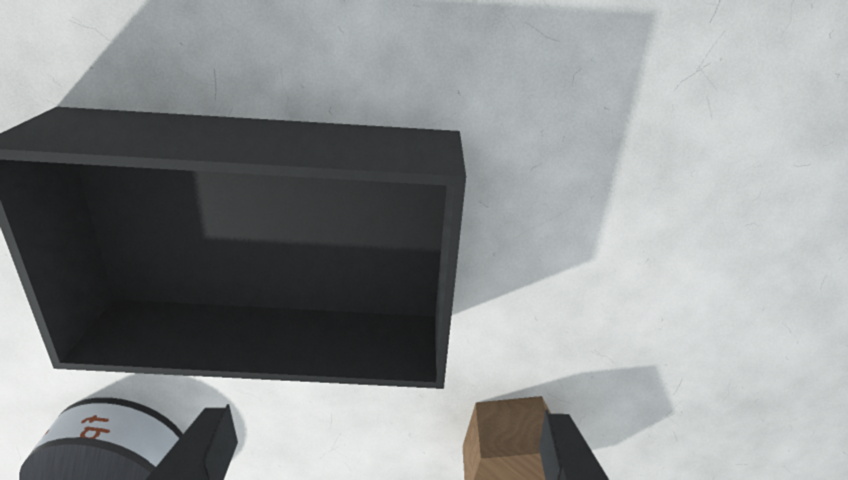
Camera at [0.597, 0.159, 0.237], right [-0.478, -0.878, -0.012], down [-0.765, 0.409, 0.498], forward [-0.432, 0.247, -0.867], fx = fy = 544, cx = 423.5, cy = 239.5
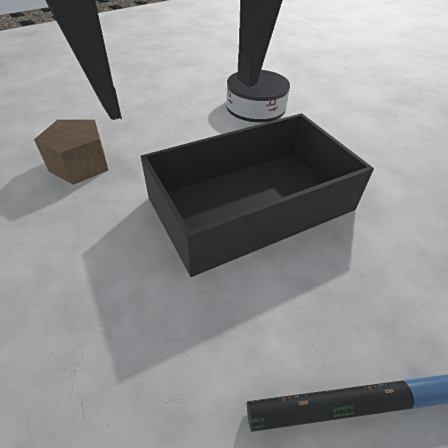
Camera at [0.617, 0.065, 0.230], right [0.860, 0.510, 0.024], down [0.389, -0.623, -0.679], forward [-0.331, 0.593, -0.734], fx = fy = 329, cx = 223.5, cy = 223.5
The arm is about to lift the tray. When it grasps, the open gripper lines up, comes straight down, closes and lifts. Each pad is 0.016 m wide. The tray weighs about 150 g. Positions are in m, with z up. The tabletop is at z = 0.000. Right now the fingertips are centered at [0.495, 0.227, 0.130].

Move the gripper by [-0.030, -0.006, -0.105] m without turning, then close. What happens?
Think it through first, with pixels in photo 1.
Open fingertips: [354, 283] and [539, 286]
Their height above the table: 0.025 m
Way in: clear.
The fingers overlap it by 0.027 m from their tips.
Width at the pads: 0.003 m
Once gripped, the pads press on it head-on.
Weight: about 150 g
Center of mass: [259, 242], 0.089 m horizontally from the middle of where it's gripped
The pads can hold that.
Answer: It's held firmly, and lifts cleanly.

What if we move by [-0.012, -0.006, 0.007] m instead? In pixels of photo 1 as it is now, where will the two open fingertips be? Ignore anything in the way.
[268, 463] and [581, 468]

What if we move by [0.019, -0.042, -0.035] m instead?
[339, 250] and [625, 255]

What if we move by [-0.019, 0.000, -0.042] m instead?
[302, 364] and [541, 368]

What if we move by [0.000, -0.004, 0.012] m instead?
[232, 455] and [565, 461]

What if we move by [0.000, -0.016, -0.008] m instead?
[286, 382] and [587, 387]

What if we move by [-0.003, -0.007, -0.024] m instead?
[280, 362] and [552, 367]

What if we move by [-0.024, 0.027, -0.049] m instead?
[257, 386] and [479, 390]
